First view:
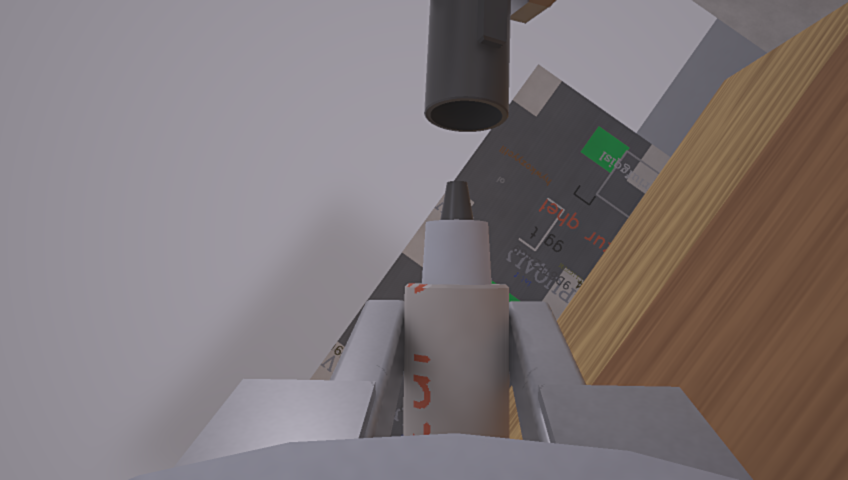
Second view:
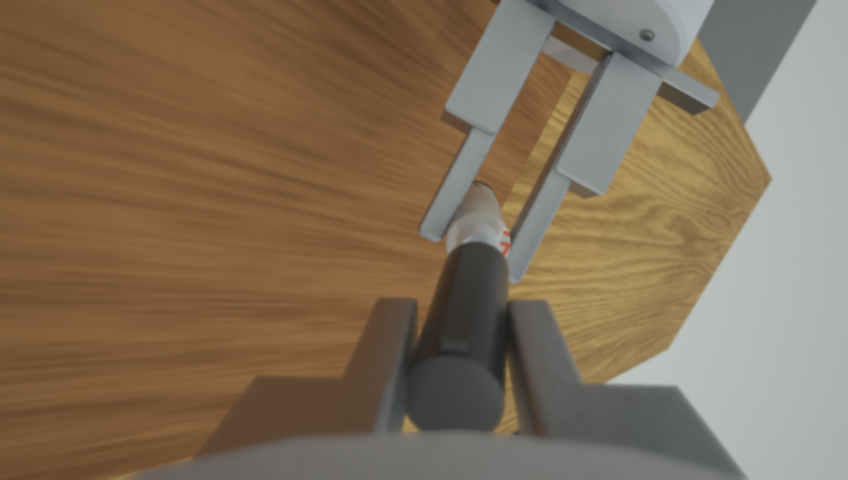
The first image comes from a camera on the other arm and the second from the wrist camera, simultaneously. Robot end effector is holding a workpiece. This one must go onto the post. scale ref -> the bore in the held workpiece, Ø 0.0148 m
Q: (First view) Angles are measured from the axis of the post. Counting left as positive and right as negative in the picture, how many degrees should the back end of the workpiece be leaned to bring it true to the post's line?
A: 2°
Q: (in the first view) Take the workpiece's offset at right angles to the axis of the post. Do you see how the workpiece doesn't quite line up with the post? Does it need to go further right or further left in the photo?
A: It needs to go further left.
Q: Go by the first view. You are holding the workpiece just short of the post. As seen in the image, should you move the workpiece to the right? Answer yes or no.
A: No
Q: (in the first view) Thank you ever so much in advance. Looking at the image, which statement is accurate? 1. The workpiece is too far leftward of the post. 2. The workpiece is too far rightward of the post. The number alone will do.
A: 2
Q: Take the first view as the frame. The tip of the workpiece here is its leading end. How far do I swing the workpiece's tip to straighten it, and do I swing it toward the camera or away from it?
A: 7°, away from the camera
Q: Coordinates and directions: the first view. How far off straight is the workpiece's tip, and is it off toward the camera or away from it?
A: 7°, toward the camera
